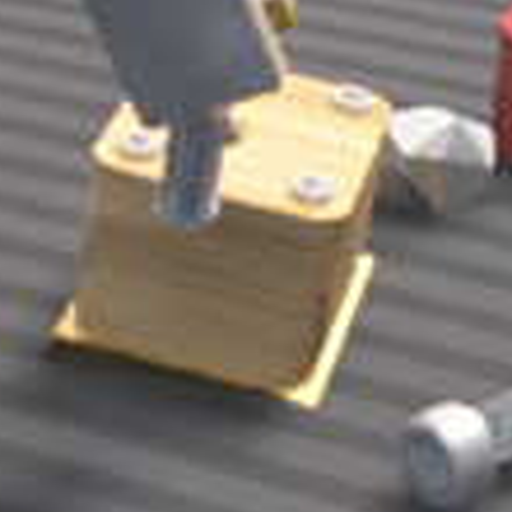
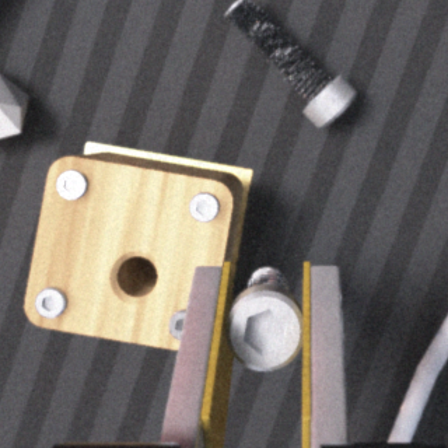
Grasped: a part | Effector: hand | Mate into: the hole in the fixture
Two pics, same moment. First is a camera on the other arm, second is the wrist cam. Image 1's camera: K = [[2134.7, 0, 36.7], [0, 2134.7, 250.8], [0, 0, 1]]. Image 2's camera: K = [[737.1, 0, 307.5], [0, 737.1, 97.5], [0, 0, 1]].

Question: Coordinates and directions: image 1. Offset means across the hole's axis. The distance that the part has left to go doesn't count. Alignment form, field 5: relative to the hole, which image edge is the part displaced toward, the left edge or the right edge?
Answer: Left edge
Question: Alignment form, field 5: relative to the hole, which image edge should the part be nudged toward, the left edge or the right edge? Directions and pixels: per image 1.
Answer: Right edge
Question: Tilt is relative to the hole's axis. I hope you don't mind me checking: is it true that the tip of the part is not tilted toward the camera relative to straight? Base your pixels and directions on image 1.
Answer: Yes
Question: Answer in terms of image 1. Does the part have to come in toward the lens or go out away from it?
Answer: out
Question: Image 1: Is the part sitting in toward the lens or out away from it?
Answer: in
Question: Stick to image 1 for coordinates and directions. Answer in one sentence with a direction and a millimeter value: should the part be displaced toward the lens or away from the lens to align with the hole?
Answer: It should be displaced 27 mm away from the lens.
